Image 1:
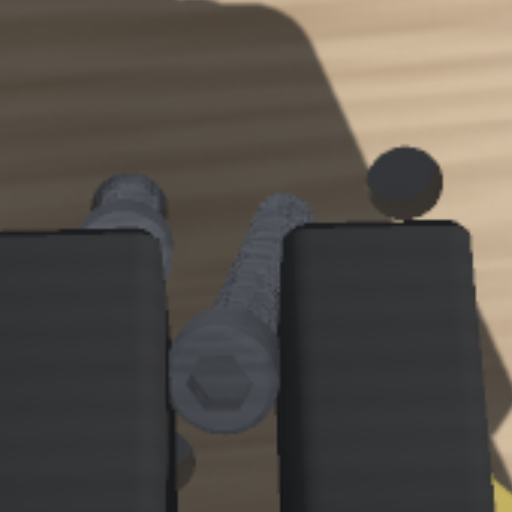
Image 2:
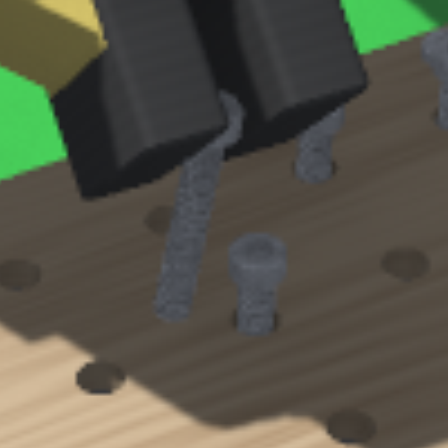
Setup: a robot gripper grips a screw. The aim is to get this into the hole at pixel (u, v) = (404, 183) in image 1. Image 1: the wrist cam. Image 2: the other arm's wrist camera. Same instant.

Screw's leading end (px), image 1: (285, 220)
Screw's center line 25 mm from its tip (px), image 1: (223, 372)
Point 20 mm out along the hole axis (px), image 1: (439, 286)
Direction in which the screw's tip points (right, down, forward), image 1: [0.17, -0.25, 0.95]
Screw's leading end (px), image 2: (171, 311)
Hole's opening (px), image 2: (100, 377)
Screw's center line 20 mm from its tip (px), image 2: (203, 156)
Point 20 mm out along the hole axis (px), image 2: (98, 234)
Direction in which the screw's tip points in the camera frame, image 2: [-0.10, 0.79, 0.60]
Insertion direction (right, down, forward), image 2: [0.06, 0.75, 0.65]
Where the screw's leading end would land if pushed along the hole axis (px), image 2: (170, 353)
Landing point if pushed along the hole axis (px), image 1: (281, 192)
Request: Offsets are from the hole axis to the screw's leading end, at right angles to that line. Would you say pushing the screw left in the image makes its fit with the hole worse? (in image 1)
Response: Yes
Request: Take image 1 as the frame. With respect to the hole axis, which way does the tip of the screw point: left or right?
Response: Right
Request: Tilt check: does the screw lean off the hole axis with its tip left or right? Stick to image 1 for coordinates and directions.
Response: Right
